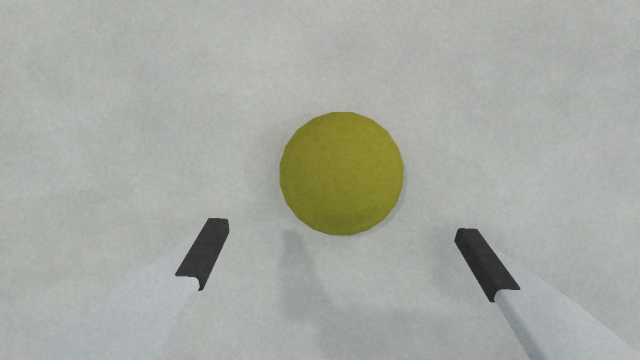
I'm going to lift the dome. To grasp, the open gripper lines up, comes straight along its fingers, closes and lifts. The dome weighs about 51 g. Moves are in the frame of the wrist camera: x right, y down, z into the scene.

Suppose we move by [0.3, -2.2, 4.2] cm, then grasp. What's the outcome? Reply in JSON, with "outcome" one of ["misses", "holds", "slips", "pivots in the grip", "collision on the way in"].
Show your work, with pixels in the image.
Open fingertips: [257, 171] and [424, 178]
Their height above the table: 1.0 cm
Way in: clear.
The fingers overlap it by 2.5 cm from their tips.
Width at the pads: 6.5 cm
Once gripped, the pads press on it about 15° from head-on.
Weight: about 51 g
Center of mass: [342, 176]
The pads can hold that.
Answer: {"outcome": "holds"}

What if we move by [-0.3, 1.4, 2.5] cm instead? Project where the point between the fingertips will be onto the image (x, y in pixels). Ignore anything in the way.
[332, 250]

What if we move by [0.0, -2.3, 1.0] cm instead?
[340, 172]
